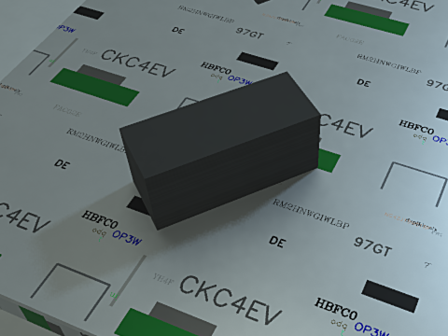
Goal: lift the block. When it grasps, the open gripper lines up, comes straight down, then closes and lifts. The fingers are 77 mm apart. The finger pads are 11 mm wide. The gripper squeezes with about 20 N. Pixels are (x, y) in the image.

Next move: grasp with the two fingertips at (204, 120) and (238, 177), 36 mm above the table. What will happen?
It's held firmly, and lifts cleanly.
